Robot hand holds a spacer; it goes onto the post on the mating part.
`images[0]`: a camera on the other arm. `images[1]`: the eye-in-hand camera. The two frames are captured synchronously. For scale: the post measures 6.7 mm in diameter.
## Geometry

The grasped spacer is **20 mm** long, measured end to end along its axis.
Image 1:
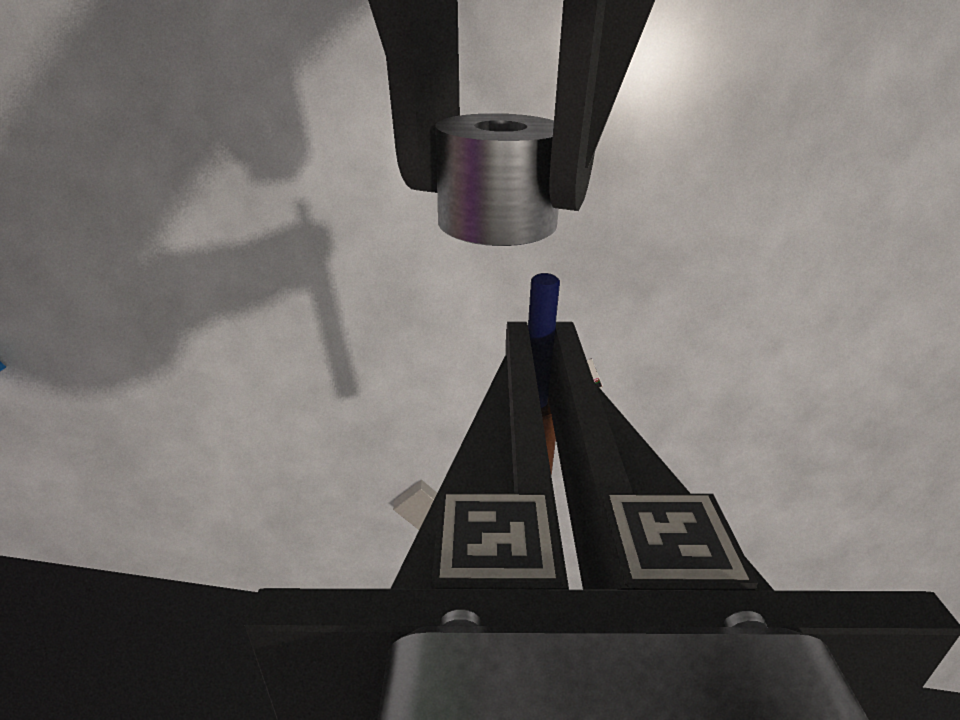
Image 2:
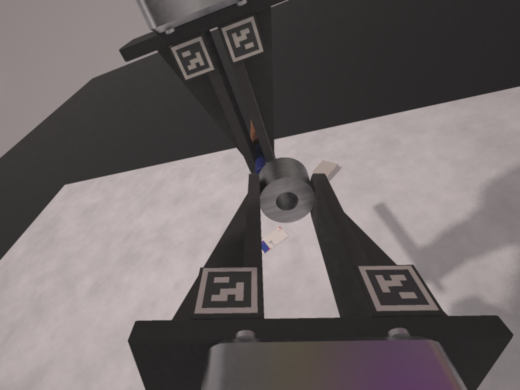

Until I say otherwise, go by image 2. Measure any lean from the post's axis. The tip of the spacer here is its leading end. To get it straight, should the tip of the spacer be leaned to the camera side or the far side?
Lean it 4° to the far side.

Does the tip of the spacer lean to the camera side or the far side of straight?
It leans to the camera side, by 4°.

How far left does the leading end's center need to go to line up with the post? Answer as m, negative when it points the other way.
+0.0113

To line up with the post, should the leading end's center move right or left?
left

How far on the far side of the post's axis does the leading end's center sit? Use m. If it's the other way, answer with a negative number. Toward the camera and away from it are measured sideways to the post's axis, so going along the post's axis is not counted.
-0.0014

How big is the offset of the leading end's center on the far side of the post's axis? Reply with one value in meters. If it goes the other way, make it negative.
-0.0014
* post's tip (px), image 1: [545, 278]
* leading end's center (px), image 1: [497, 223]
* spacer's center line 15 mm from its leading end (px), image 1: [499, 151]
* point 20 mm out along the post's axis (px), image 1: [552, 193]
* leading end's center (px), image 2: [283, 179]
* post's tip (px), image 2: [261, 172]
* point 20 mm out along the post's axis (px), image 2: [262, 190]
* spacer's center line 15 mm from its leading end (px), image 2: [286, 195]
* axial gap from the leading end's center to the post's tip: 0.0131 m
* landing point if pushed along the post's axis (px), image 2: [281, 168]
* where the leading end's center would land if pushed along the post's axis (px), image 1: [496, 277]

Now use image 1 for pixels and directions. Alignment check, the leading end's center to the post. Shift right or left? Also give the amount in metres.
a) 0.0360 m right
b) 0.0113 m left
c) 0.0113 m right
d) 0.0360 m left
c
